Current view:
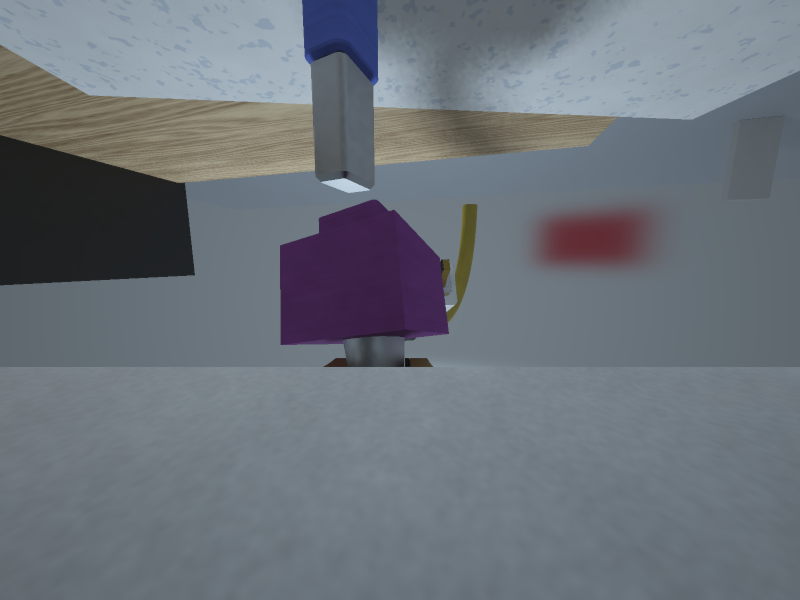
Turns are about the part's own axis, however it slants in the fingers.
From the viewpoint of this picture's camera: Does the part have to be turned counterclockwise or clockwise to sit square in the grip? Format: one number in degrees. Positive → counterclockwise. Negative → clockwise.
-24
